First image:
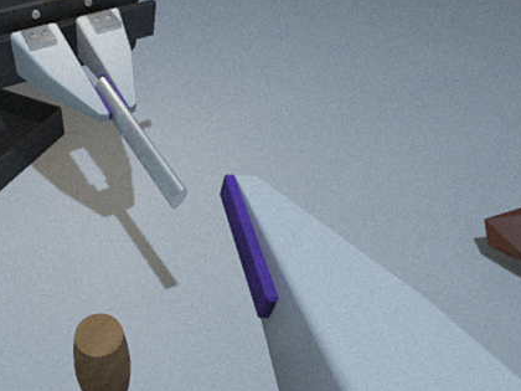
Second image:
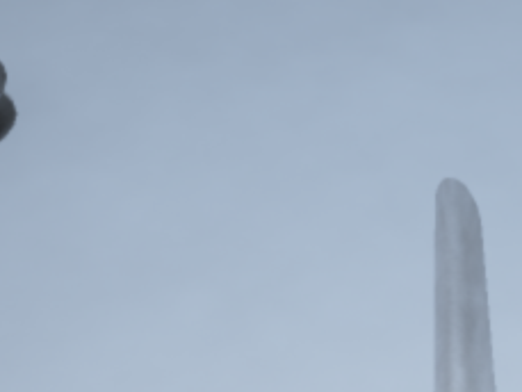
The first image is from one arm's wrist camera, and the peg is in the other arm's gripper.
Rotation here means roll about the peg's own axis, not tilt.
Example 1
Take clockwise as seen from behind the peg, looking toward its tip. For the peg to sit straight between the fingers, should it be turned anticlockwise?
no
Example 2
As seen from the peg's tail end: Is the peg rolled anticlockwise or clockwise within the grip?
anticlockwise
